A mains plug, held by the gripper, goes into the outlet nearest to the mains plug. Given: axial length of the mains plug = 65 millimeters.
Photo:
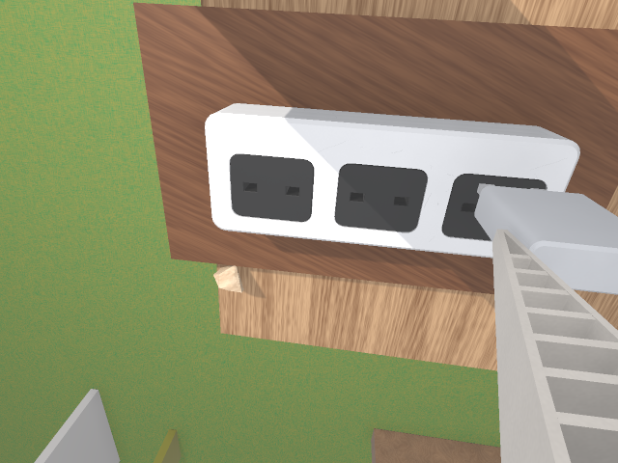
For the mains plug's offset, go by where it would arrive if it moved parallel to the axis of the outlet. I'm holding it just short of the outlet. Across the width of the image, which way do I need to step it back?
To the left.
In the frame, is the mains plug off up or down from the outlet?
up
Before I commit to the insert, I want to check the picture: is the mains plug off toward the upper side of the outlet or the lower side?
It's off toward the upper side in the picture.
